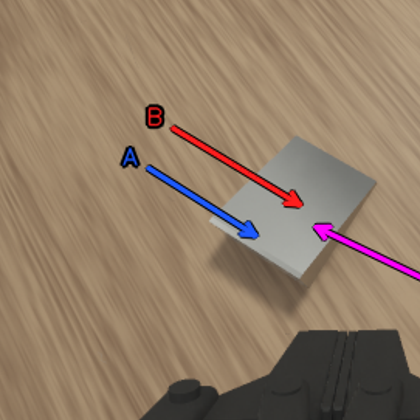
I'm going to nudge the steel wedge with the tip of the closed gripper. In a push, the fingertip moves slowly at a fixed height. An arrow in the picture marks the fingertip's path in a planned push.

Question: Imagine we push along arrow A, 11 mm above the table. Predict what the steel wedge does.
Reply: It slides, and turns counterclockwise by about 55° (seen from above).
